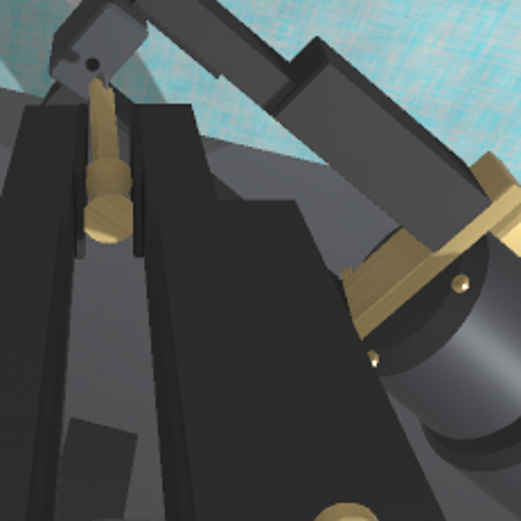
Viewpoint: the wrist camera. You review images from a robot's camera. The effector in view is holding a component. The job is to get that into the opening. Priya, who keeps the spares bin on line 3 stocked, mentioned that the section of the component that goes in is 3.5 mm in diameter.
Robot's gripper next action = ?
Swing the component's back end 2° to the far side, pivoting on its tip. Move the component 0.23 cm left. Then guide it straight in.

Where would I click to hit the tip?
[100, 78]

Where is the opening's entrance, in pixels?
[92, 64]

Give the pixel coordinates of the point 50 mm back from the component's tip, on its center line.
[107, 180]

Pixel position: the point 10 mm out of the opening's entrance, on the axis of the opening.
[91, 81]

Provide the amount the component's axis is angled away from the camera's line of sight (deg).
24°

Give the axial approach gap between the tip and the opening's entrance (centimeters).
0.86 cm

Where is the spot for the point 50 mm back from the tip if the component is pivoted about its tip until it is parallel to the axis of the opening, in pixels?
[99, 189]
